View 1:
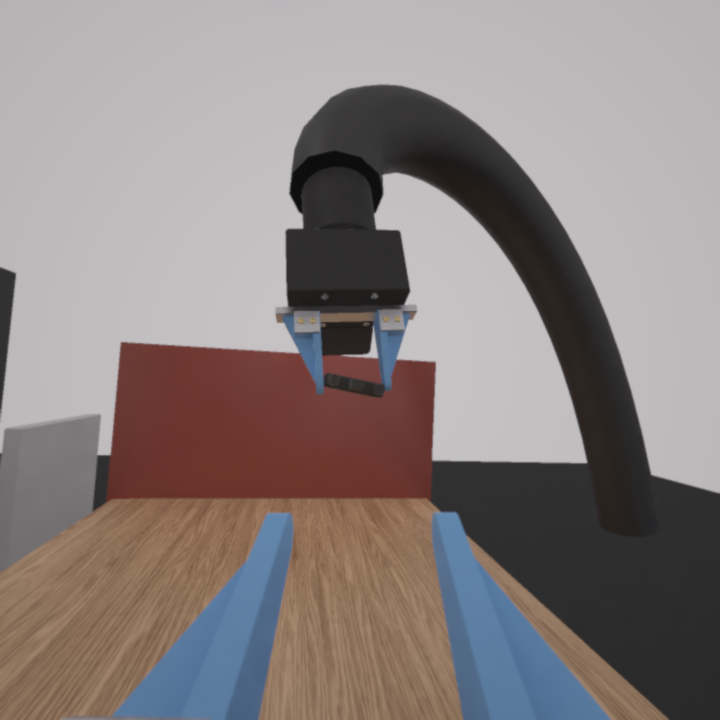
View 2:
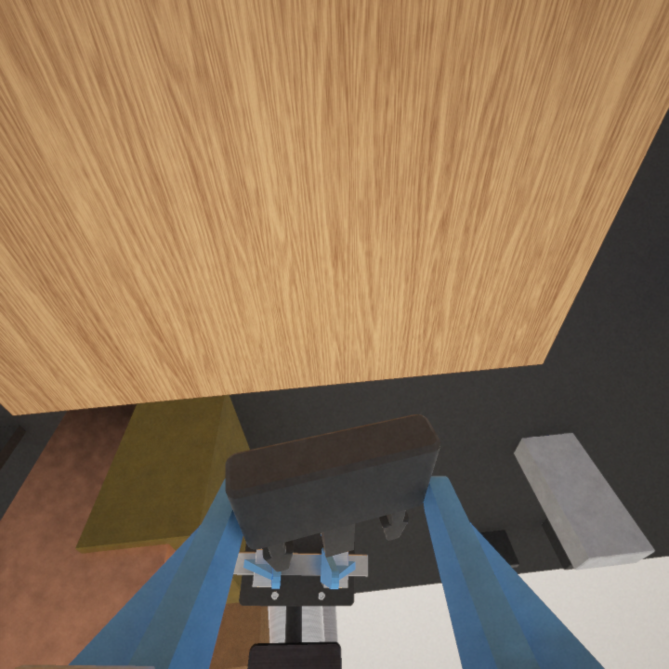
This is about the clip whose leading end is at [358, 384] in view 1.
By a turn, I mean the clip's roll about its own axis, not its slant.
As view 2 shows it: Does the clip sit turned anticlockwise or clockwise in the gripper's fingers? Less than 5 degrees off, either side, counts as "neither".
anticlockwise
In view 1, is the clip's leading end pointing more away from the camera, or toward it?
toward
